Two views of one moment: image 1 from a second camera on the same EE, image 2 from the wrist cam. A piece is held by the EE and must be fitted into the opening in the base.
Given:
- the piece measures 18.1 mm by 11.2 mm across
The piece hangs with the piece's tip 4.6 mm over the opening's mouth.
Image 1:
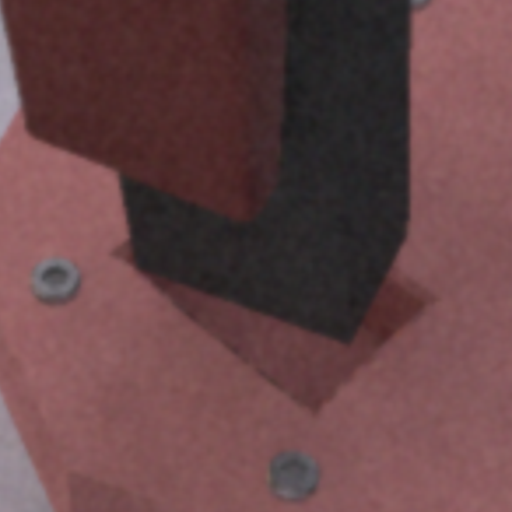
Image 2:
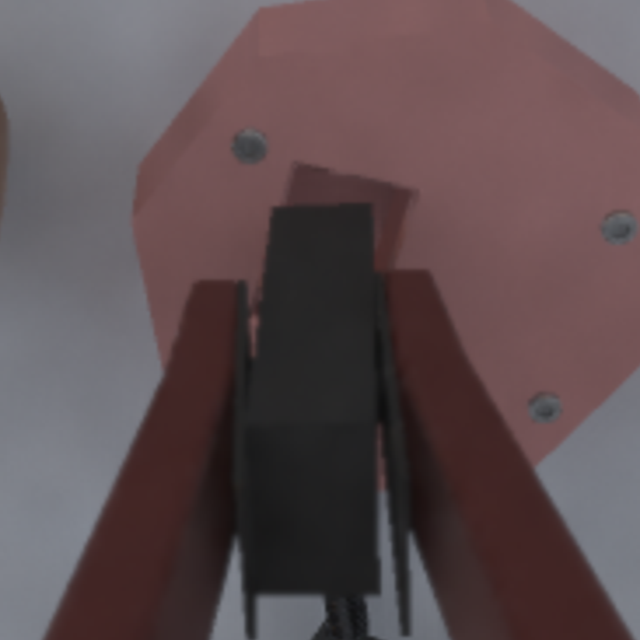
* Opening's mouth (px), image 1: (273, 276)
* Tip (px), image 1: (272, 250)
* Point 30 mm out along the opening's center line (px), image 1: (291, 18)
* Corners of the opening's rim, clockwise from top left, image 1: (122, 253), (238, 157), (427, 299), (312, 405)
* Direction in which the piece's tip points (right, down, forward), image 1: [0.08, 0.53, 0.85]
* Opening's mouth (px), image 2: (330, 258)
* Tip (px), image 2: (325, 278)
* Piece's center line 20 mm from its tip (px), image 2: (321, 360)
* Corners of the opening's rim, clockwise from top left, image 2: (296, 167), (413, 193), (363, 342), (252, 319)
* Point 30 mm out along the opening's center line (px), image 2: (341, 400)
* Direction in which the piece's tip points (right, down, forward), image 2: [0.12, -0.46, 0.88]
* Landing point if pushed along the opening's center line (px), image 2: (323, 258)
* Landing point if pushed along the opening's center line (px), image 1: (269, 284)
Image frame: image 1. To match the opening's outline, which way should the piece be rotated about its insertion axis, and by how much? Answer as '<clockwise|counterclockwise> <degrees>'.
clockwise 17.5
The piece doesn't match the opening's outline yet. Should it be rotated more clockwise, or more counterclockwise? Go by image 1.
It should be rotated more clockwise.
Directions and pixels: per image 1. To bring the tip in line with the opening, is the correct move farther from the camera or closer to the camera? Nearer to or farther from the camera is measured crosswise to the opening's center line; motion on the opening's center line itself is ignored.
Farther
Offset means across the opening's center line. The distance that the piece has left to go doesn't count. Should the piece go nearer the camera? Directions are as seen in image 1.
No
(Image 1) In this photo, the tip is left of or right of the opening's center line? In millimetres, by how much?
0.3 mm left
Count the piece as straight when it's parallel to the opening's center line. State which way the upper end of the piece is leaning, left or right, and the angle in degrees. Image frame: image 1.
Left, 5.2 degrees
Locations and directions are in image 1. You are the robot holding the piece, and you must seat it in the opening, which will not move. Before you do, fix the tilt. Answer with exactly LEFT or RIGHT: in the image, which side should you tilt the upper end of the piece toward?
RIGHT
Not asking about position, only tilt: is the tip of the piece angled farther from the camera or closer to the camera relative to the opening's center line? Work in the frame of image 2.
Farther
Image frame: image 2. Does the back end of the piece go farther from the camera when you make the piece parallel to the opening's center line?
Yes
